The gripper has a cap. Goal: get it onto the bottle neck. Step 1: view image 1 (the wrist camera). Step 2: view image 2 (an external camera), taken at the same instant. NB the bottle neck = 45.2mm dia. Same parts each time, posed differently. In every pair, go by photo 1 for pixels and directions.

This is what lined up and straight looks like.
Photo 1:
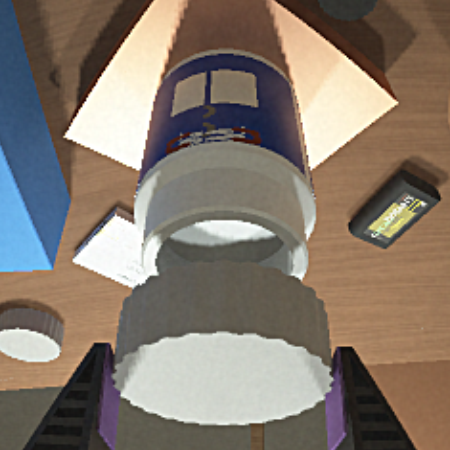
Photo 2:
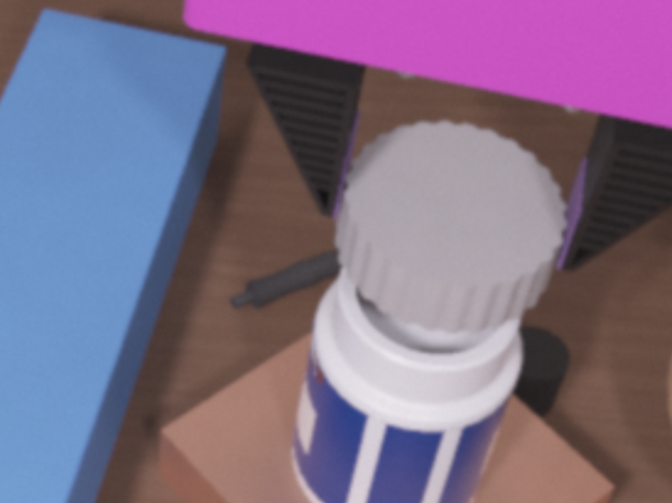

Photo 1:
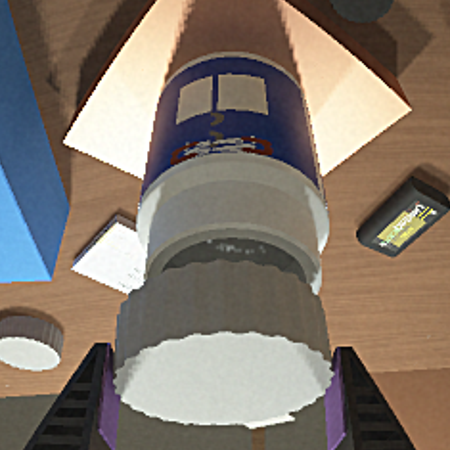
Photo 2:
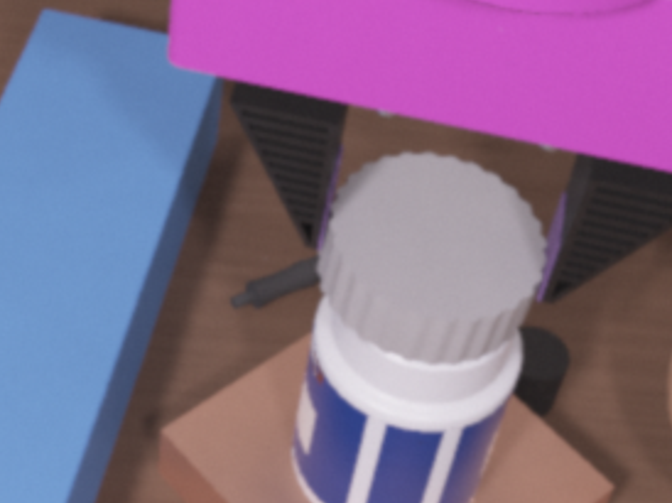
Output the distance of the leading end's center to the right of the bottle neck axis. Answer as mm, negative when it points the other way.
-2.9
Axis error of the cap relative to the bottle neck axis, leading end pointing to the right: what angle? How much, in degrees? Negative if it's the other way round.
-3

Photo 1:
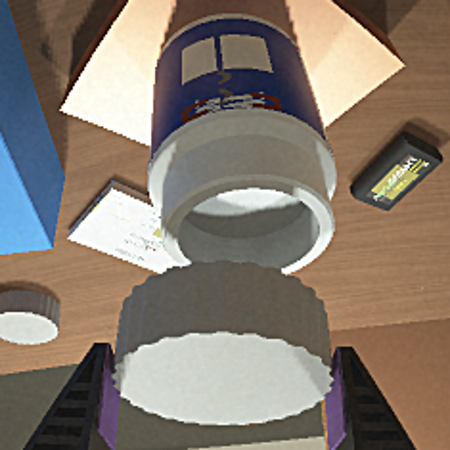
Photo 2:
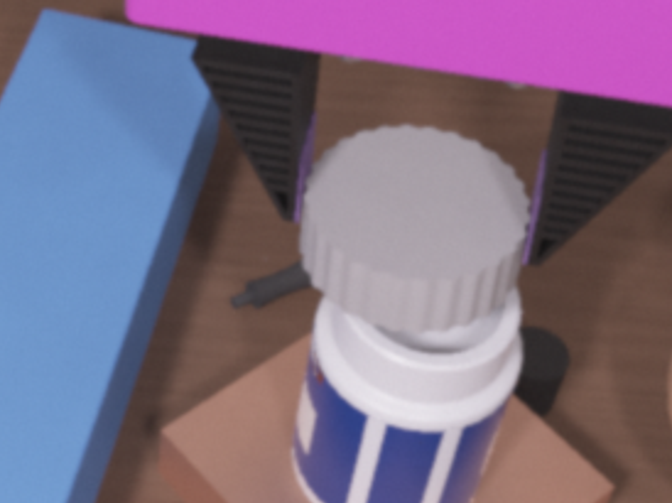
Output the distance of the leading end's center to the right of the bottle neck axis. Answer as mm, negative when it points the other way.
-8.1
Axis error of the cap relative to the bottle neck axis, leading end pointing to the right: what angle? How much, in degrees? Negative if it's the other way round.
3

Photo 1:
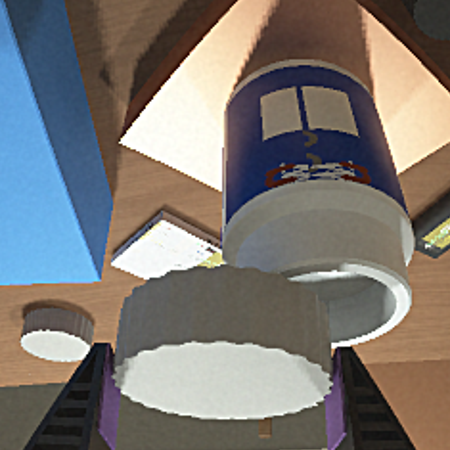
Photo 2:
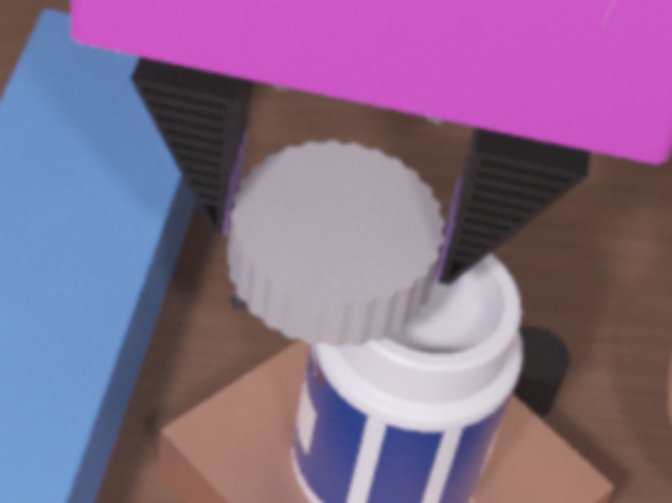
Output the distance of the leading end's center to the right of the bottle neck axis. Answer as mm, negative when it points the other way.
-25.2
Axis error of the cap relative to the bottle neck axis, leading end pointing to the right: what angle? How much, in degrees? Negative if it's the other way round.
1

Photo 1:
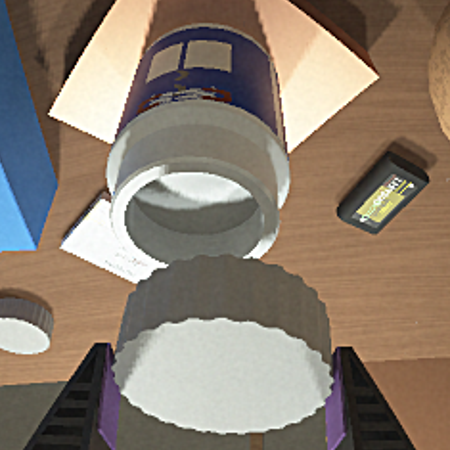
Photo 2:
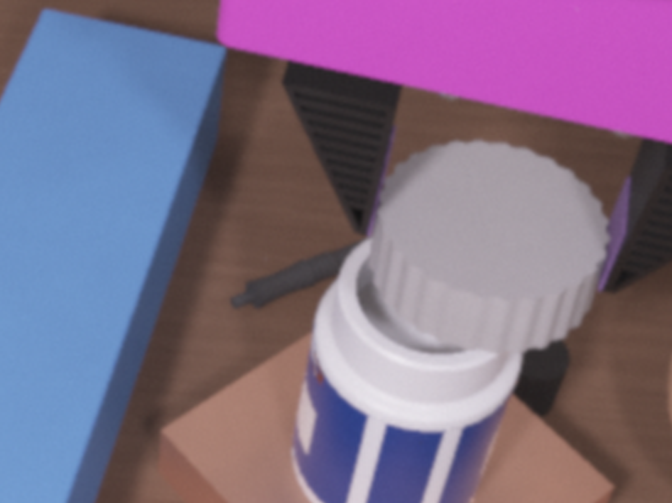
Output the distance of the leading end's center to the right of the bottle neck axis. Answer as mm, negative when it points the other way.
9.5
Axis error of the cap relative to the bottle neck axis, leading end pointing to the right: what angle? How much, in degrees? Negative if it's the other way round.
2
